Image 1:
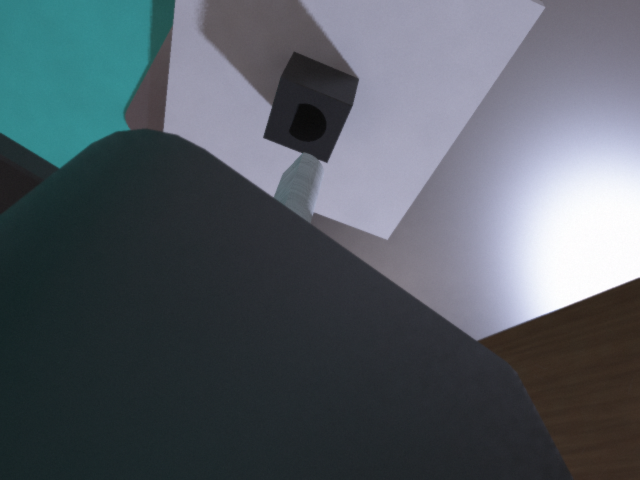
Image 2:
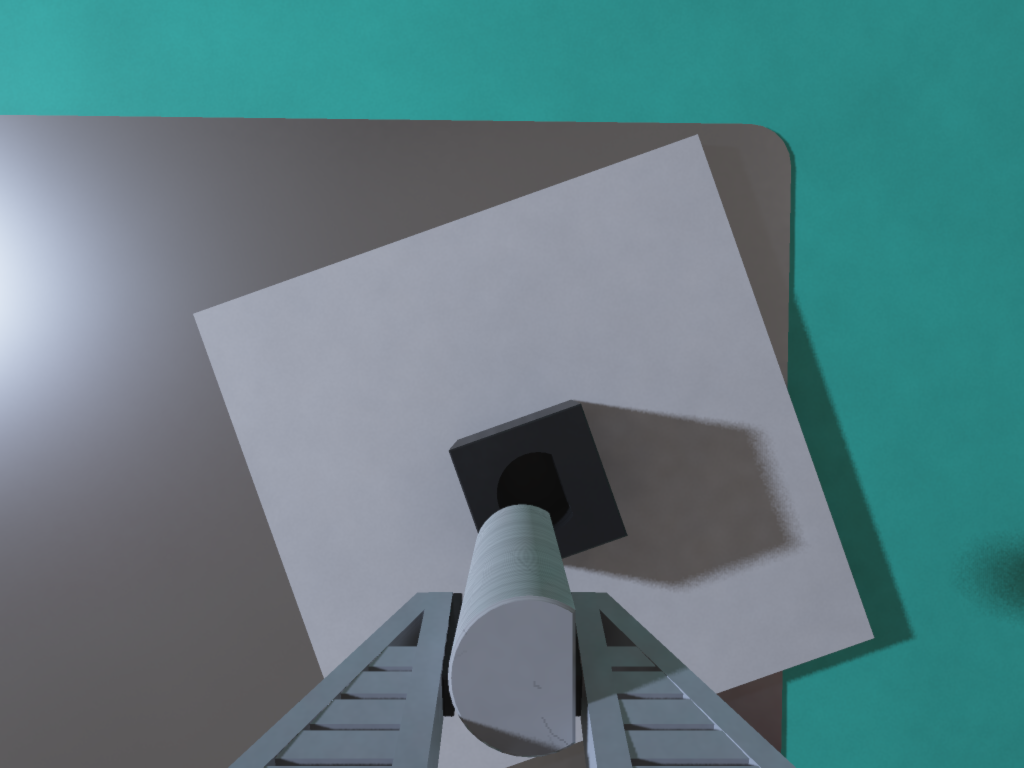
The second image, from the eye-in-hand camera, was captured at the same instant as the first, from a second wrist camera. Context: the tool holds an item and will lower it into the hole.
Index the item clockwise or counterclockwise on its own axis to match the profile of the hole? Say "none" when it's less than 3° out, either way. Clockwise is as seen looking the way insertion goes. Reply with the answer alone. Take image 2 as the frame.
Counterclockwise
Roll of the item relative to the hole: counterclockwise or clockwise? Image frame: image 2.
Clockwise
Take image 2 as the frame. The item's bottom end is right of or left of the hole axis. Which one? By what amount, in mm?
Left, 4 mm
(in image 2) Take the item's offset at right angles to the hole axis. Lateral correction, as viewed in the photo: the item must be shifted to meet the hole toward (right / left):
Right
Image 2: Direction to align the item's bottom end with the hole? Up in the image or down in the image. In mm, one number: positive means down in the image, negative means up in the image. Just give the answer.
-4
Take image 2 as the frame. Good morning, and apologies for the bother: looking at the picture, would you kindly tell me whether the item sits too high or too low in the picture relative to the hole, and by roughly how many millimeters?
Too low, by 4 mm
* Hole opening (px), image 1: (305, 123)
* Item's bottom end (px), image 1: (302, 170)
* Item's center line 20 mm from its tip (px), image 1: (290, 205)
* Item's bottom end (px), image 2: (522, 551)
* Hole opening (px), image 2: (538, 493)
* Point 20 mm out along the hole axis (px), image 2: (542, 512)
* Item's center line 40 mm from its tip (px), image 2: (527, 652)
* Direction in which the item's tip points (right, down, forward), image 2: [0.00, -0.01, 1.00]
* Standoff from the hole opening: 33 mm
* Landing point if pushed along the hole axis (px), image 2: (519, 510)
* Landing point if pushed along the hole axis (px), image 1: (318, 123)
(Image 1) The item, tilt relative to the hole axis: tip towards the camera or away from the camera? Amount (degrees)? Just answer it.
0°
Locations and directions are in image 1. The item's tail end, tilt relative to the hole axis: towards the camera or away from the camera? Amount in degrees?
0°
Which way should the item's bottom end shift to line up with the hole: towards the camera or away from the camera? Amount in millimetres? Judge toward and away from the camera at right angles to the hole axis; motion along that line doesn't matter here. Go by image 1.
Away, 2 mm
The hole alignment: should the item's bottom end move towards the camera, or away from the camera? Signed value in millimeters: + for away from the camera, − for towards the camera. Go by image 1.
2
